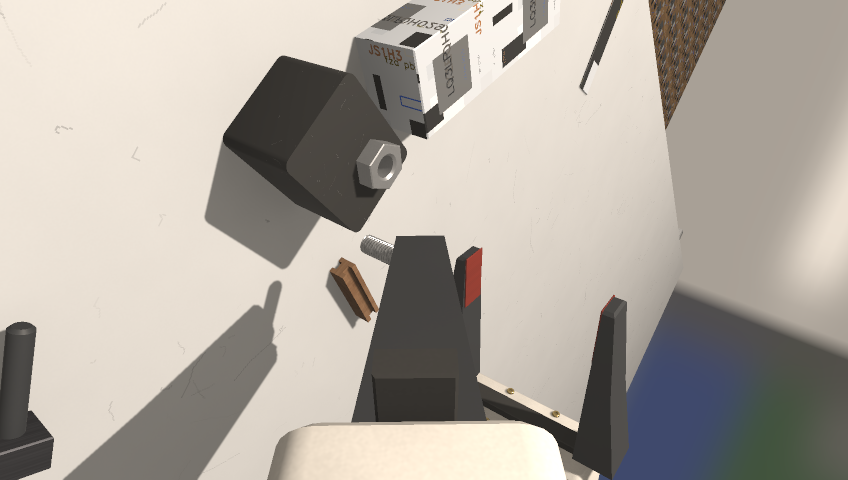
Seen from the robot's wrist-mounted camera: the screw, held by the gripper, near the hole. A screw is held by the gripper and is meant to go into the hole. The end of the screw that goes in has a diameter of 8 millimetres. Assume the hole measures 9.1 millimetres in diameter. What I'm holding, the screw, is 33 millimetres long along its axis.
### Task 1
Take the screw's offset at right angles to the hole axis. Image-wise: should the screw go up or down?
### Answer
Up

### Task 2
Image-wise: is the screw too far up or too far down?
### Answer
Too far down

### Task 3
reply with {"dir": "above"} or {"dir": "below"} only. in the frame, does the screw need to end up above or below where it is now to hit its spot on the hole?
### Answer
{"dir": "above"}
